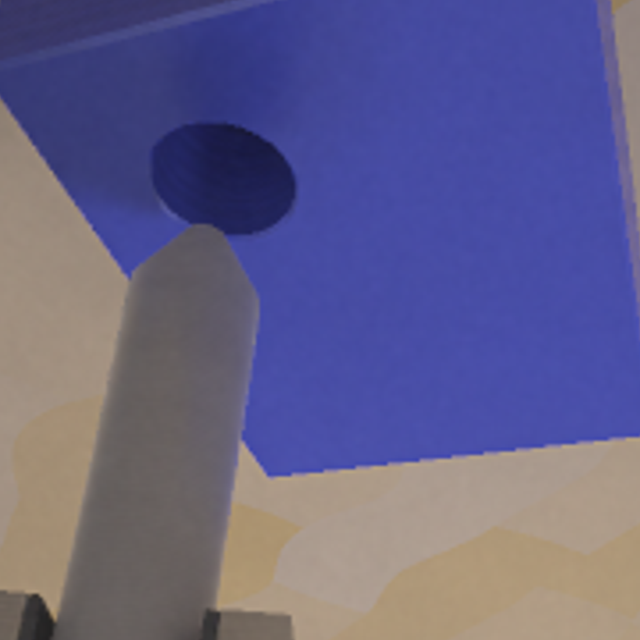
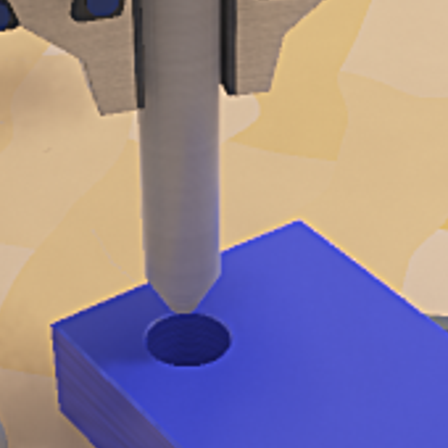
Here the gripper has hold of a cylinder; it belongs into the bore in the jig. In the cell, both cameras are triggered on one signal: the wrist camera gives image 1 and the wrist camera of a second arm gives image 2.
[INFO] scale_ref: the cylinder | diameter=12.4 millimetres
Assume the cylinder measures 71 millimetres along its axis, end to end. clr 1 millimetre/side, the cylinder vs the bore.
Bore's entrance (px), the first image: (222, 184)
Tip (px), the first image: (205, 240)
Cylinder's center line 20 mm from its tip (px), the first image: (174, 410)
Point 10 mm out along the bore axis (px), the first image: (209, 261)
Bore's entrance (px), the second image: (187, 337)
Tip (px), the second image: (183, 306)
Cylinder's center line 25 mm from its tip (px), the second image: (180, 180)
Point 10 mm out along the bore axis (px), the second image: (186, 291)
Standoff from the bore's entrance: 7.2 mm
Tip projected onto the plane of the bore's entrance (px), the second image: (183, 339)
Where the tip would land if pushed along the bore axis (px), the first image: (215, 186)

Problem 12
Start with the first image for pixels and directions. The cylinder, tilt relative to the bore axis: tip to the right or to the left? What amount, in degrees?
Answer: 0°
